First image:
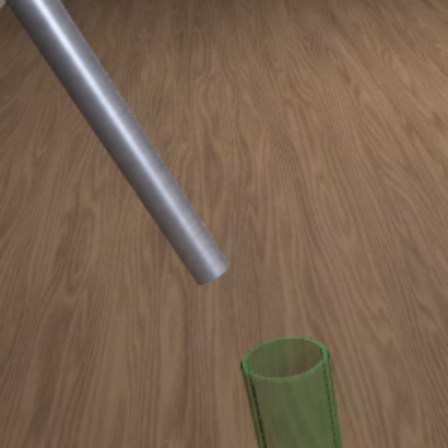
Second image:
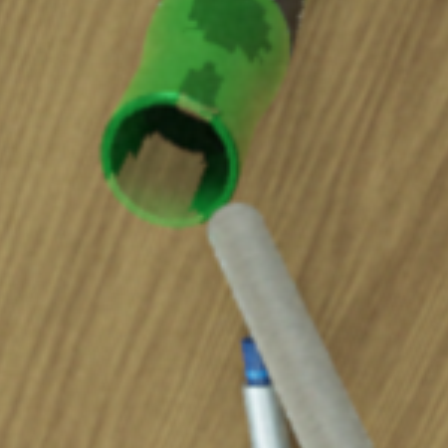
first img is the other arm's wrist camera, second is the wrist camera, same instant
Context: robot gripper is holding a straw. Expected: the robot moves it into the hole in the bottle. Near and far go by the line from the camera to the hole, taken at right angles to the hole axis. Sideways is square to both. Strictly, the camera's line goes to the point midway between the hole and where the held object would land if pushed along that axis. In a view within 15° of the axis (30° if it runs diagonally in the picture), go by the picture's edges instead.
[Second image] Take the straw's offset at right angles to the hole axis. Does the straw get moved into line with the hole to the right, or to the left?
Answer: left
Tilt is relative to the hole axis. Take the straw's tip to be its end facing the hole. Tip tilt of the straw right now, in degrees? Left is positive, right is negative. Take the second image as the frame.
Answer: +21°
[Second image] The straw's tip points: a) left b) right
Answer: a
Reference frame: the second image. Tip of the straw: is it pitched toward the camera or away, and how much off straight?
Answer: Toward, 6°
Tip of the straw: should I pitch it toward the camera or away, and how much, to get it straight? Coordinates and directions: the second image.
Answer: Away, 6°
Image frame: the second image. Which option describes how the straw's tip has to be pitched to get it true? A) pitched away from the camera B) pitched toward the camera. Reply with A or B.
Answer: A
